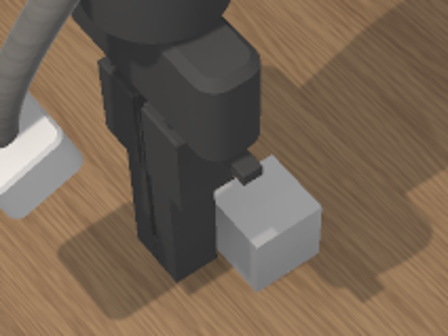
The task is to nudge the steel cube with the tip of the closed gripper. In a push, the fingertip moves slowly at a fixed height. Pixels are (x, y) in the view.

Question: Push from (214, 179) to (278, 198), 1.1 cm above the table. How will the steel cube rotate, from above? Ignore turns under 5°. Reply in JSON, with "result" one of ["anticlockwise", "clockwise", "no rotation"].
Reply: {"result": "clockwise"}
